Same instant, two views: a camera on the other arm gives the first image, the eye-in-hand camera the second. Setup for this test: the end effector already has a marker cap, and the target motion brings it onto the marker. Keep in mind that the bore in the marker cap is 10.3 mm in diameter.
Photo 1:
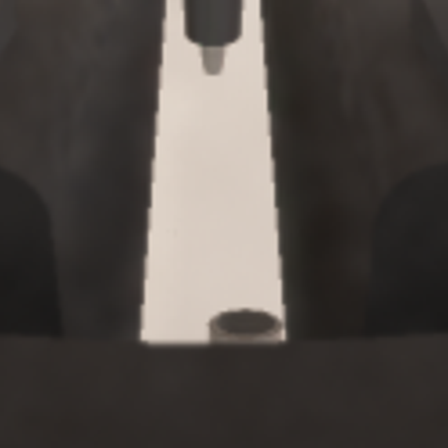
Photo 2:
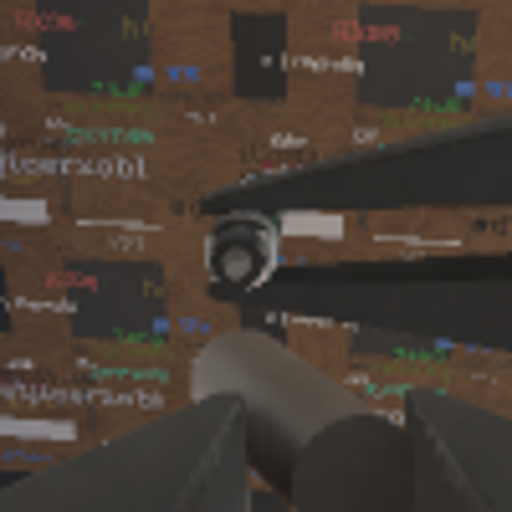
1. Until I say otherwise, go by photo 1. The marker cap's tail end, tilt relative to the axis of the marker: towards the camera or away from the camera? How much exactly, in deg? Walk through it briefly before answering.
Leading end at [245, 322]
10 mm back along its center line: [244, 372]
If it were straight, that would be at [244, 362]
The difference has a component of 10.9 px towards the camera
At about 3.79 px/mm, that's 10.9 / 3.79 = 2.9 mm
Its tail end leans asin(2.9 / 10) = 17° that way, so its leading end points away from the camera
=> Towards, 17 degrees

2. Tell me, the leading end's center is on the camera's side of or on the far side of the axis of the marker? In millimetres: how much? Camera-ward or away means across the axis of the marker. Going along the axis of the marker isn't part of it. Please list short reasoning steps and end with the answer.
Leading end at [245, 322], marker at [213, 71]
Gap along the axis ≈ 48.7 mm
Pushed straight on, it lands at [250, 80]
Its miss has a component of 9.5 px towards the camera
Scale that way ≈ 3.07 px/mm
Offset = 9.5 / 3.07 = 3.1 mm
=> Camera's side, 3.1 mm

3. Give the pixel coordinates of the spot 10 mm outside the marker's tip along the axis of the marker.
[213, 126]

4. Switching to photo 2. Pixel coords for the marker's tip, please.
[234, 269]

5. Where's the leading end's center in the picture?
[241, 380]

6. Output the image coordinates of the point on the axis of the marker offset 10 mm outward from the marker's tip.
[231, 281]

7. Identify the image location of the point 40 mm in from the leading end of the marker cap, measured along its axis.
[341, 466]

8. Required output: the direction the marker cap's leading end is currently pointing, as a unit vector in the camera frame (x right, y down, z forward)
[-0.28, -0.19, 0.94]

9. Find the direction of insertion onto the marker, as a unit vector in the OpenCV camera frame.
[0.01, -0.23, 0.97]

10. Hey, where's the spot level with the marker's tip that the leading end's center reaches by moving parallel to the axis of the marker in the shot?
[257, 304]

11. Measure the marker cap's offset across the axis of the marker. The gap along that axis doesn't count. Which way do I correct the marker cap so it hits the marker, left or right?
left

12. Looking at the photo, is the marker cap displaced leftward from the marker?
No
